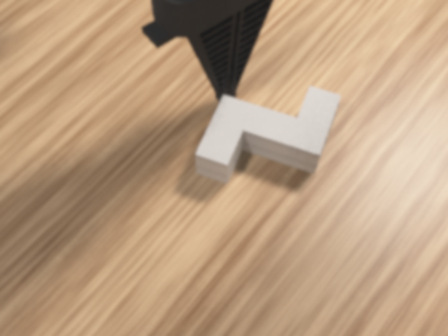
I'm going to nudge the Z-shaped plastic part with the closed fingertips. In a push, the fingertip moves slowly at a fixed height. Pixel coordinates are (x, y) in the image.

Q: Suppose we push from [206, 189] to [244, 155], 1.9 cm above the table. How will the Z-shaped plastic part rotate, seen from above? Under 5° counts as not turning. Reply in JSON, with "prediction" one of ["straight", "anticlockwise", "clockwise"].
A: {"prediction": "straight"}
